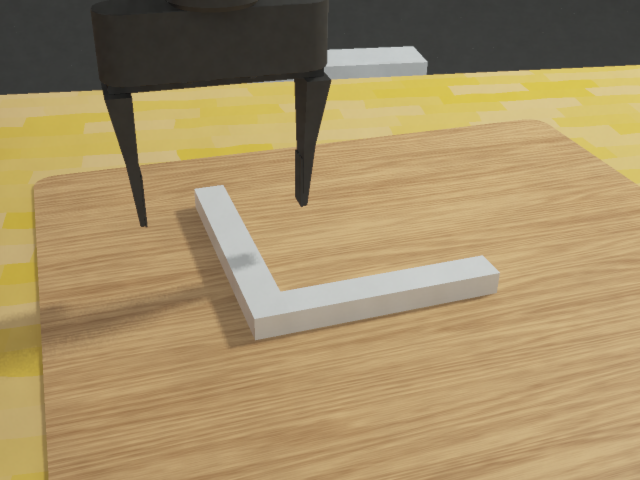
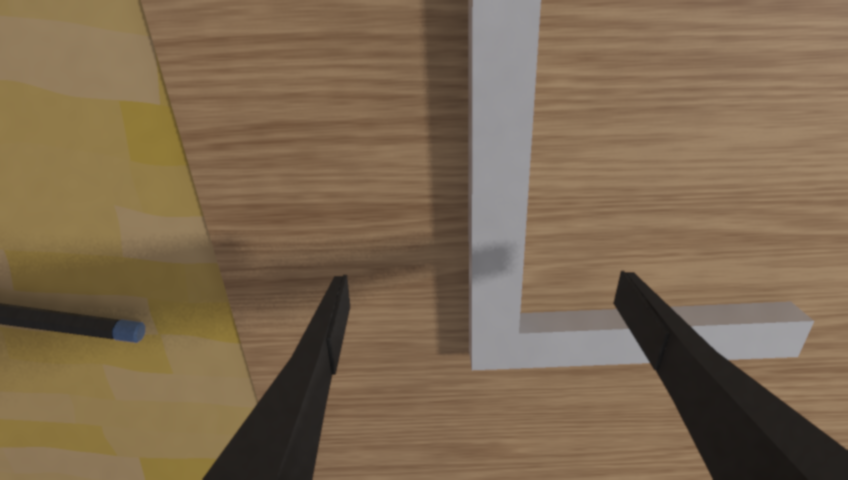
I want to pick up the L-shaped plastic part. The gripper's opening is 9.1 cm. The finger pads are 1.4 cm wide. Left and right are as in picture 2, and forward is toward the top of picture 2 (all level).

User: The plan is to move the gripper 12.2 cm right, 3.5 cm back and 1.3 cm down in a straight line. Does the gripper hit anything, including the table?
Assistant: No
